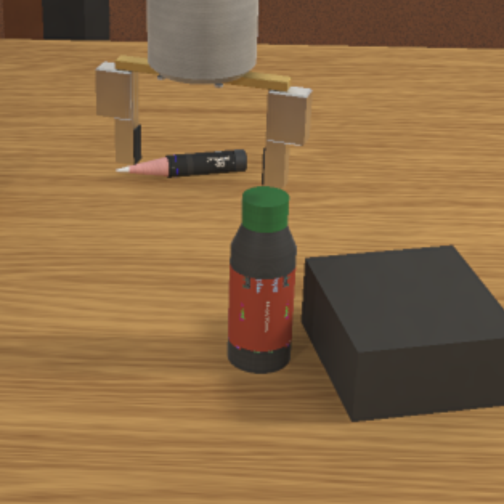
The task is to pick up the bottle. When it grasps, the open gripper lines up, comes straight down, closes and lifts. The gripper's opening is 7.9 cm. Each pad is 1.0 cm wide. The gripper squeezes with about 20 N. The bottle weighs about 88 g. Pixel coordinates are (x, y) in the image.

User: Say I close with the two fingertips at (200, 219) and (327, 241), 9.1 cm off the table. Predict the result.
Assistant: It's held firmly, and lifts cleanly.
